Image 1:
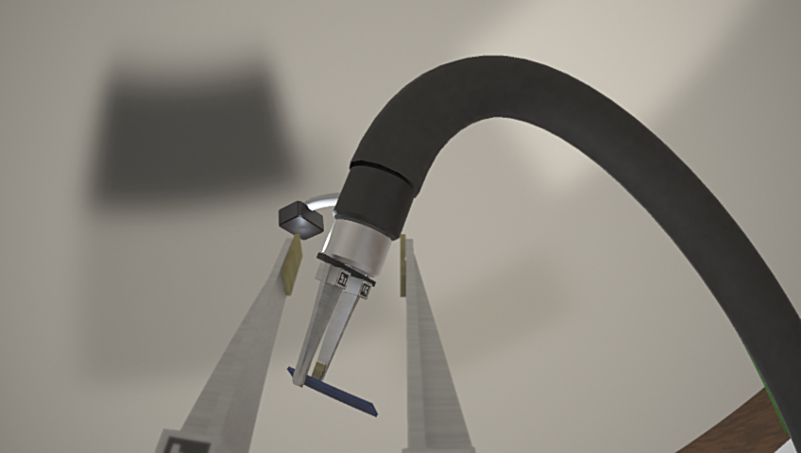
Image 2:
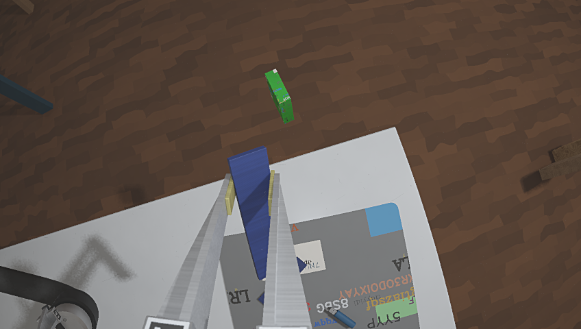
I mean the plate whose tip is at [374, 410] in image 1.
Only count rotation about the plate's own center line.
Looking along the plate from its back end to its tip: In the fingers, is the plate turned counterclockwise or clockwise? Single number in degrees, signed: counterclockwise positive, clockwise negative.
29
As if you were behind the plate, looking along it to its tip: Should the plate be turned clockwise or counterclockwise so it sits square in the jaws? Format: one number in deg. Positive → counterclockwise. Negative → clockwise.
-29
